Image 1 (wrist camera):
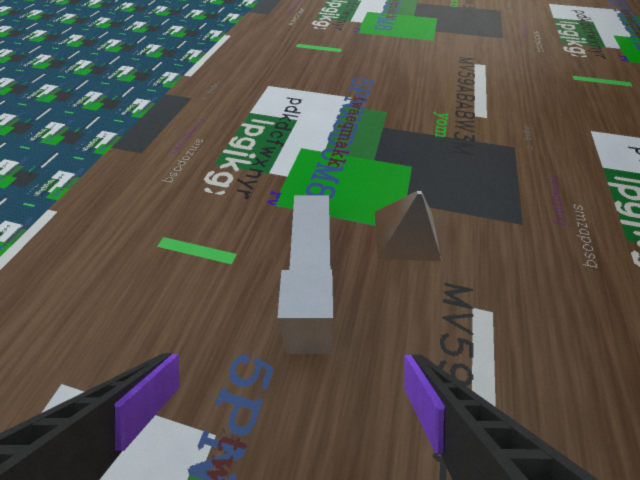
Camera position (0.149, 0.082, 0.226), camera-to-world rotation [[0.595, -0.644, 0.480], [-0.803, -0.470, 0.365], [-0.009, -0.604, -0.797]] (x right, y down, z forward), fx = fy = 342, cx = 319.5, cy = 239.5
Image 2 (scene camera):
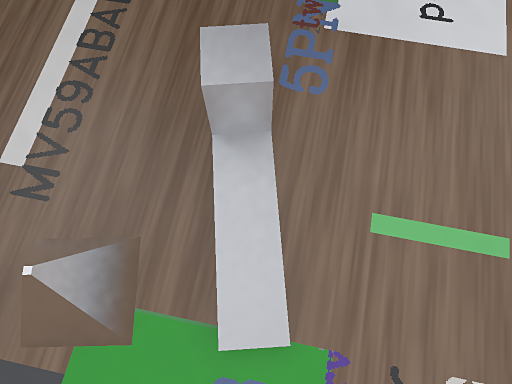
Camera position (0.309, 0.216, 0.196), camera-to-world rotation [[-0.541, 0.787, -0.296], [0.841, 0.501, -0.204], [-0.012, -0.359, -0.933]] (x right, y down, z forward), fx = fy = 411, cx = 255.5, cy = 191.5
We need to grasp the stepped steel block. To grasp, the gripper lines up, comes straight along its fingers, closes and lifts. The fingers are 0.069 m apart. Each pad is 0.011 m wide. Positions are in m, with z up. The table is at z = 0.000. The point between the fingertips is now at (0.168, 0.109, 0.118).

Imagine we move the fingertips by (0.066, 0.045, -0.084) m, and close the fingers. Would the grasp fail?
No.

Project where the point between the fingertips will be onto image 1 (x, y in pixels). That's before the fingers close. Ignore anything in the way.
(312, 282)

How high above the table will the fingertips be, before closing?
0.034 m

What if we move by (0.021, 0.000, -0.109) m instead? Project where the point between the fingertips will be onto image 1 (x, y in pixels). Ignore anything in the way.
(328, 396)
